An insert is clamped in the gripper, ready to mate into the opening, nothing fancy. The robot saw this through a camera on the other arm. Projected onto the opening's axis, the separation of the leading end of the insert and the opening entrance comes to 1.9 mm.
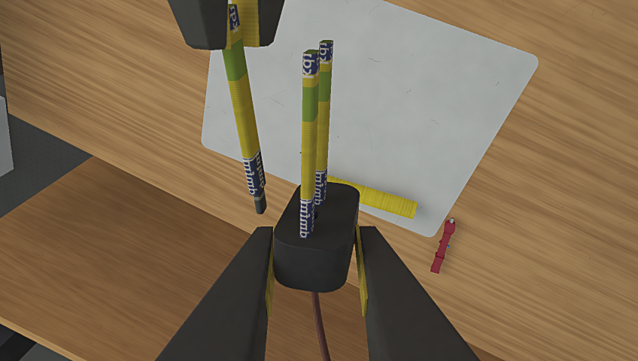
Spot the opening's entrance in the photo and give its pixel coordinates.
(314, 215)
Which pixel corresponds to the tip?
(261, 210)
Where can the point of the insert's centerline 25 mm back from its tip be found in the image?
(250, 144)
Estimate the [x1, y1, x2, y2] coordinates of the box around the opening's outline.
[308, 210, 319, 219]
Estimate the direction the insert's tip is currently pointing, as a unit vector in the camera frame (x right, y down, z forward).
[0.07, 0.83, 0.55]
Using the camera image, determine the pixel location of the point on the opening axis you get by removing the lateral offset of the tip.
(314, 210)
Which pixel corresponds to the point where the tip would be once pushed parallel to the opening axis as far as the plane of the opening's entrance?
(262, 215)
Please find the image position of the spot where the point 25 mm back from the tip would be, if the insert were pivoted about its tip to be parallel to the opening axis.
(259, 139)
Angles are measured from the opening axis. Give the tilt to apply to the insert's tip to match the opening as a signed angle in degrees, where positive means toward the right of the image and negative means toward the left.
-6°
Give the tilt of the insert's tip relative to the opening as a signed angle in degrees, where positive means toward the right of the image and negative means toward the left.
+6°
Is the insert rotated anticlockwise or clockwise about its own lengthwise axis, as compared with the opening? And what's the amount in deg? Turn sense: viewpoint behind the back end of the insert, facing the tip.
Can't tell exactly from this view: probably between 11° clockwise and 21° anticlockwise. A closer look or another angle would help.
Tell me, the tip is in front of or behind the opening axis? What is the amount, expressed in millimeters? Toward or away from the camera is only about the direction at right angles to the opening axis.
0.0 mm
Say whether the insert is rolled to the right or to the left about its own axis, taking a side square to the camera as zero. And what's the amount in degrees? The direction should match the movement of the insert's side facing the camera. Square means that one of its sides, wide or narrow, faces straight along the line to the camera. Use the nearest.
Unclear from this view: probably between 33° left and 1° left. I'd look again from closer, or from another side.
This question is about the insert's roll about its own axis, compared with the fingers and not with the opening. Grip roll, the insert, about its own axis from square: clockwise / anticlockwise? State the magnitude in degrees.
Can't tell exactly from this view: somewhere between 1° anticlockwise and 34° anticlockwise. A closer look or another angle would help.
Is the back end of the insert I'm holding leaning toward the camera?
Yes.
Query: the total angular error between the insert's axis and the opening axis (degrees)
10
